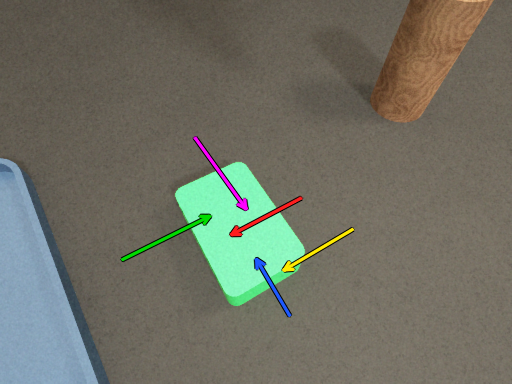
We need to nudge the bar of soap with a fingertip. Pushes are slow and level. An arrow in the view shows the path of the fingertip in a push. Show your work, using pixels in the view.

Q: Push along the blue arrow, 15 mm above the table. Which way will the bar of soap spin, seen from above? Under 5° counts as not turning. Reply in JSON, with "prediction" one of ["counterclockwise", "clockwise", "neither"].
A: Center of mass: [237, 228]
Path: [289, 315] to [256, 259]
The line of the push goes through the center of mass.
That leaves almost no lever to turn it.
Answer: {"prediction": "neither"}
